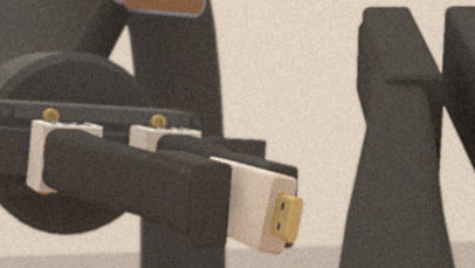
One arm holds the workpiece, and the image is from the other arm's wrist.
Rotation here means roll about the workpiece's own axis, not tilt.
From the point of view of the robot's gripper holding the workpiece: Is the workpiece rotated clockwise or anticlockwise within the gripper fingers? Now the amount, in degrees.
9 degrees anticlockwise
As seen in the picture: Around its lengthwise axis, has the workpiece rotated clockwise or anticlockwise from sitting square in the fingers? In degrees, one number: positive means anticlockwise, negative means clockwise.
-9
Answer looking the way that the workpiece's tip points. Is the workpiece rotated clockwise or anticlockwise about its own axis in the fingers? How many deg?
9 degrees anticlockwise
